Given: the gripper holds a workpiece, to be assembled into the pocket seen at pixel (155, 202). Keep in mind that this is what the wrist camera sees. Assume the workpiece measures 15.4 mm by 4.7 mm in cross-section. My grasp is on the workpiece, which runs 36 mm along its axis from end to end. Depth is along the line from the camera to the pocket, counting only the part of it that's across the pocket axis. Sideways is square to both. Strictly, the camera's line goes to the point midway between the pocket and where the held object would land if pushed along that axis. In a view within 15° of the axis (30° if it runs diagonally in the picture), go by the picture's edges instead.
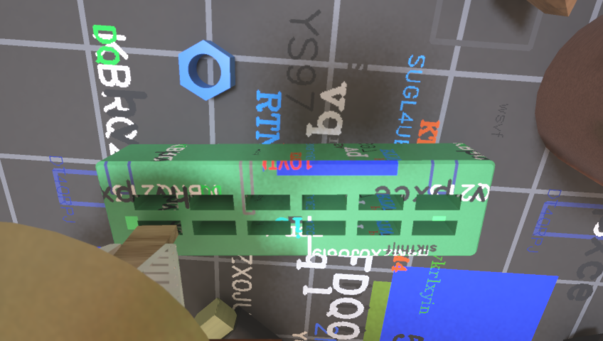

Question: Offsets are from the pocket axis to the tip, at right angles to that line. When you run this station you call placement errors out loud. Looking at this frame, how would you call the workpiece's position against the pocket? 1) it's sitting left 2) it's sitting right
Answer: 2
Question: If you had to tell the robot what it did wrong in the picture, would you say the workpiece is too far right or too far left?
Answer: I'd say it's too far right.
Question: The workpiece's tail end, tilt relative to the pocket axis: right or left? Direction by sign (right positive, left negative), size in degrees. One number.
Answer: 3
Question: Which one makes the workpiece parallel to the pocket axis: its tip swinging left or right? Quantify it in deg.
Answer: 3 degrees right
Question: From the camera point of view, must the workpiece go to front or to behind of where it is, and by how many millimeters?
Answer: To front, 8.3 mm
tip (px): (158, 229)
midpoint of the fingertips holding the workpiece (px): (144, 251)
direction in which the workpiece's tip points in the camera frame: [-0.02, -0.38, 0.92]
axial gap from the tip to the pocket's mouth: 1.7 mm
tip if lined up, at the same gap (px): (153, 204)
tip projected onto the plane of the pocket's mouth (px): (160, 227)
